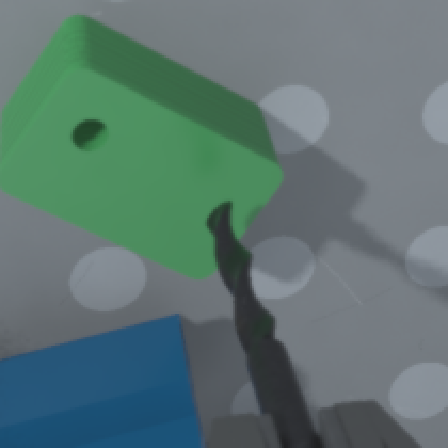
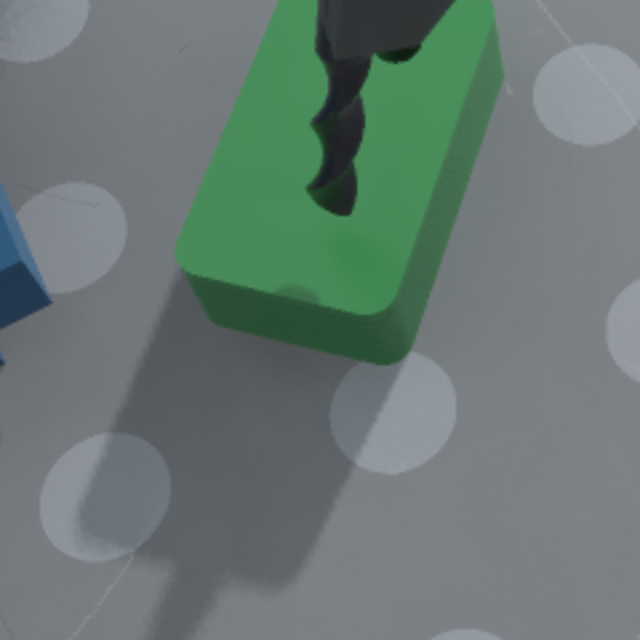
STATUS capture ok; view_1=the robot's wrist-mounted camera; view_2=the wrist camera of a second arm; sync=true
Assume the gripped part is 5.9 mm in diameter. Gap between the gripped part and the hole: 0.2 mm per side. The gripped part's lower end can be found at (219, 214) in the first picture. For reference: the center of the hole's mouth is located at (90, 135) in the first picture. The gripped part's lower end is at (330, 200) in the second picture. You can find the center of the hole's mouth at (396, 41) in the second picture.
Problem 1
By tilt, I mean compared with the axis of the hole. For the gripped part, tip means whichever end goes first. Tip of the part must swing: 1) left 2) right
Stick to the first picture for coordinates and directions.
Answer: 2
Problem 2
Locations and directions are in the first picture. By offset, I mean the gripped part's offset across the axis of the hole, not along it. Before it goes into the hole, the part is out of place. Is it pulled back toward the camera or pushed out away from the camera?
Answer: Pushed out
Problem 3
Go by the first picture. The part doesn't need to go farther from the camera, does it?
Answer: No, it doesn't.
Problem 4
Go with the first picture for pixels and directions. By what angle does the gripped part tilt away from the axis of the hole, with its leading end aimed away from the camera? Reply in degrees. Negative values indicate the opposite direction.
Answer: 11.0
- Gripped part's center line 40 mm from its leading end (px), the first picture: (278, 393)
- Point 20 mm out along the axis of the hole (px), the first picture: (97, 225)
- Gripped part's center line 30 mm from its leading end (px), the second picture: (342, 62)
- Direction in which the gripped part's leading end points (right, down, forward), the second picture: [-0.19, 0.58, 0.80]
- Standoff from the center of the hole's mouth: 6 mm
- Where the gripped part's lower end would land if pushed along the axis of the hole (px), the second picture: (337, 222)
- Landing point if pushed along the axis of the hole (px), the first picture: (213, 188)
